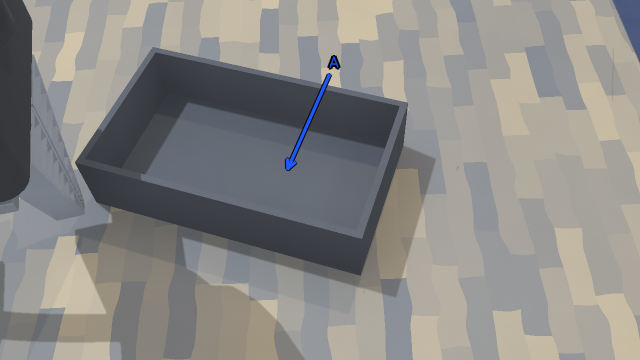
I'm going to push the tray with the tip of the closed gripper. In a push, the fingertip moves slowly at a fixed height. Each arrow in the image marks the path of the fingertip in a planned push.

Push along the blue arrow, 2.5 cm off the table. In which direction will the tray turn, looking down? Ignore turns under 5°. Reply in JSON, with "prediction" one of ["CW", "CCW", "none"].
{"prediction": "CW"}

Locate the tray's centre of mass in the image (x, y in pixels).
(250, 159)
